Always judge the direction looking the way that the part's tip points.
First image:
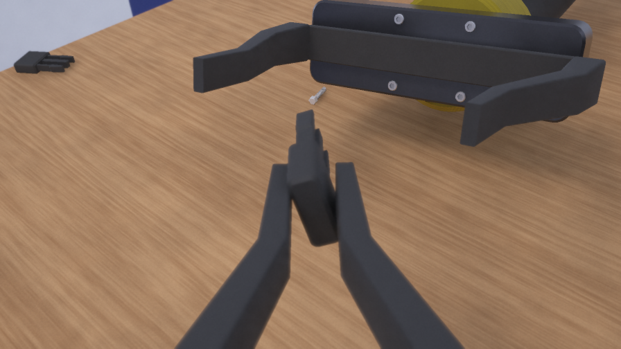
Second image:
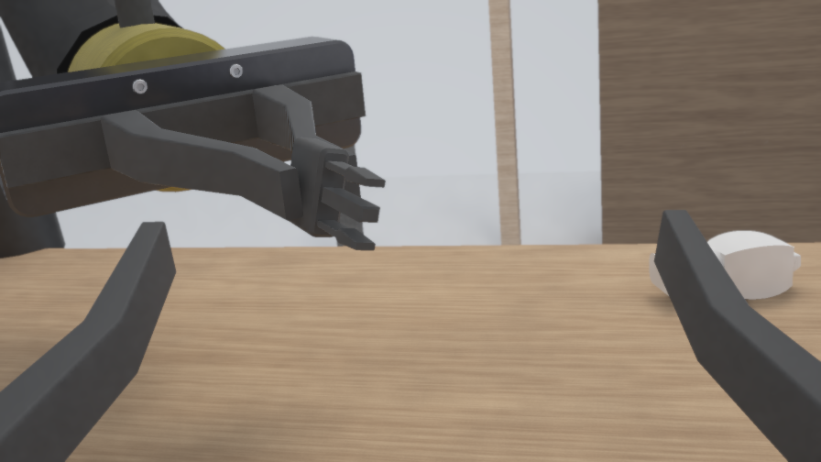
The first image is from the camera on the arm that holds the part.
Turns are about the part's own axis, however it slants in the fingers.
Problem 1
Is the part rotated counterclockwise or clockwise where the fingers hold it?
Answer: counterclockwise
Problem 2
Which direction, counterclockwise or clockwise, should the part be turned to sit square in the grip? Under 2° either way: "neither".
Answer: clockwise
